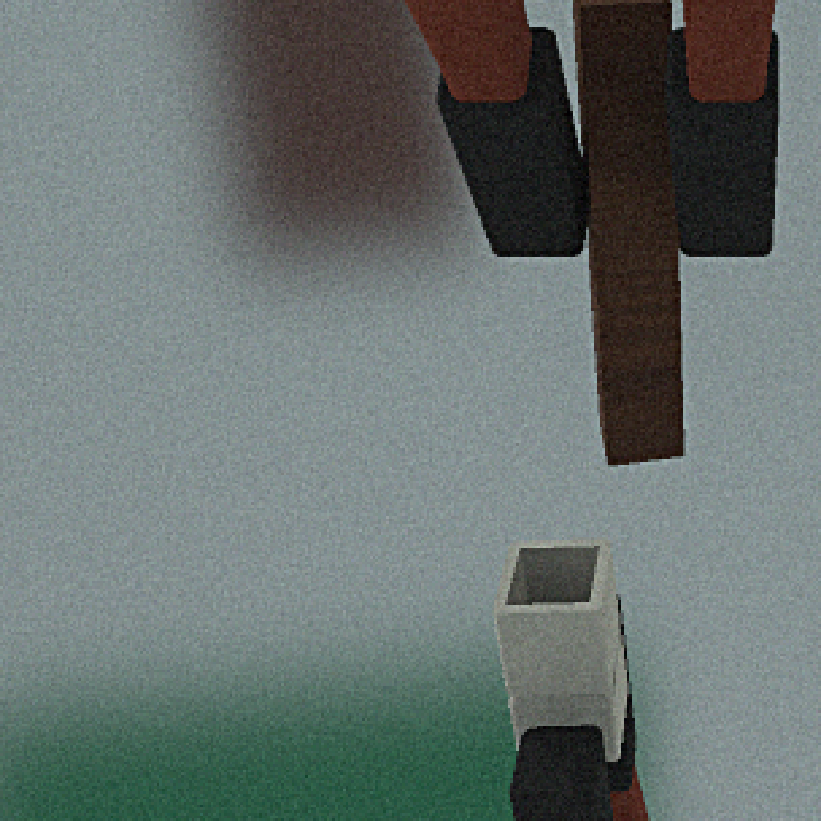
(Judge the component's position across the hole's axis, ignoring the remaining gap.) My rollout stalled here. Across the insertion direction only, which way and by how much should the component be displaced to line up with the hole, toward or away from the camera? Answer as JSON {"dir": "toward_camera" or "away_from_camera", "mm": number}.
{"dir": "toward_camera", "mm": 6.9}
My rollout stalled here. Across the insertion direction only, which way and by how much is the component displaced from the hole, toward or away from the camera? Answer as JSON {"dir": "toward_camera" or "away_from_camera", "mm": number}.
{"dir": "away_from_camera", "mm": 6.9}
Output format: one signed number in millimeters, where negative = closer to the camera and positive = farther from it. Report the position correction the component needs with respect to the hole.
-6.9
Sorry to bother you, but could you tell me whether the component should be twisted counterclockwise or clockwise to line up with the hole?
Clockwise
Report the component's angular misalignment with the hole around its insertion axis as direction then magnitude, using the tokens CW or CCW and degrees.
CCW 12
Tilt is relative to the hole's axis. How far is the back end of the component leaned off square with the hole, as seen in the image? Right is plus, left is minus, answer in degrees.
2°
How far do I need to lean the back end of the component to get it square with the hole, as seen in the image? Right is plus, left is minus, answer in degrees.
-2°
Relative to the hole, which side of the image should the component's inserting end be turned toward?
Right
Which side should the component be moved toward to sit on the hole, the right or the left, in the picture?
left
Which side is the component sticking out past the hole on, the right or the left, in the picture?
right
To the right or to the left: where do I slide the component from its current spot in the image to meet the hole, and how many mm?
To the left, 11.2 mm
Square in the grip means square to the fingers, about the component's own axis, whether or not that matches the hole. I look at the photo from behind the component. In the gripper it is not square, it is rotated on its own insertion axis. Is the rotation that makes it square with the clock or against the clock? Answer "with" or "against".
with
